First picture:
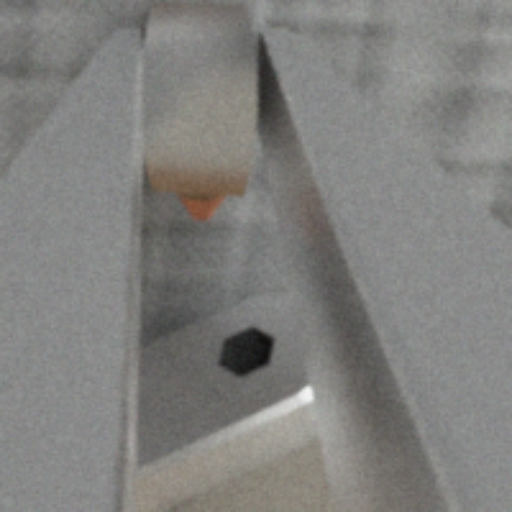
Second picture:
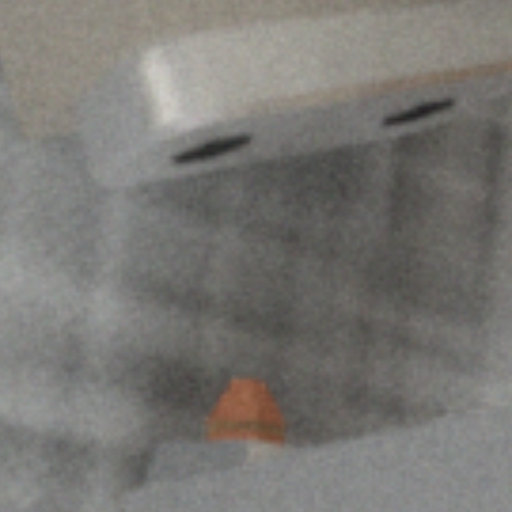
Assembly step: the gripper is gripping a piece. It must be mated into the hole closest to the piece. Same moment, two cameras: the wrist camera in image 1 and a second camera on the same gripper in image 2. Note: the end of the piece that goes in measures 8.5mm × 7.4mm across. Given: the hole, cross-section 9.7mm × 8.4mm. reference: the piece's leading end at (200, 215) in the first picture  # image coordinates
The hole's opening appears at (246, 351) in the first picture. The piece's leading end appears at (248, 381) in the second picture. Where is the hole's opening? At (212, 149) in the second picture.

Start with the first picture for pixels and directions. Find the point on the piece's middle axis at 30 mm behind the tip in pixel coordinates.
(203, 29)

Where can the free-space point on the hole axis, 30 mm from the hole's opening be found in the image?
(185, 202)

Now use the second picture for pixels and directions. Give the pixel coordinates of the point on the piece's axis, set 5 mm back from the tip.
(245, 428)

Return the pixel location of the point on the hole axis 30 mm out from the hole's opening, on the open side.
(292, 427)

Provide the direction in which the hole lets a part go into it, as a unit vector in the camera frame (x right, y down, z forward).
[-0.28, -0.96, -0.05]

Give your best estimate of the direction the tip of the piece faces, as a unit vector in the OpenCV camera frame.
[0.06, -1.00, 0.07]

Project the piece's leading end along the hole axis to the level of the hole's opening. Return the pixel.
(184, 162)

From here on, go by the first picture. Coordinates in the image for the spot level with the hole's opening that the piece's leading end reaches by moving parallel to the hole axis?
(247, 331)

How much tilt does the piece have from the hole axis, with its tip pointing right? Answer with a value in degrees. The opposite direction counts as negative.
-20.4

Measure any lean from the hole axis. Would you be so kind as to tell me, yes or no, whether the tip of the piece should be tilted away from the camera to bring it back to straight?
Yes

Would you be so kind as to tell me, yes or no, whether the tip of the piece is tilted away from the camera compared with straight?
No

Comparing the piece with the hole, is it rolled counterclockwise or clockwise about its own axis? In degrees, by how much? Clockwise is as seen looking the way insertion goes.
clockwise, 18.1°

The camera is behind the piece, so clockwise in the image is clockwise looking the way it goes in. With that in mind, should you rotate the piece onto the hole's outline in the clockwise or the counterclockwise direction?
Rotate it in the counterclockwise direction.

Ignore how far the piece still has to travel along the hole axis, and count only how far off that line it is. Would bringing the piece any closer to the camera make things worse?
No

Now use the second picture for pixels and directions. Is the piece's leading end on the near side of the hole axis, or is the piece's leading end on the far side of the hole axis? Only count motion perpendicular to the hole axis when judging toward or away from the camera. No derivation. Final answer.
far side
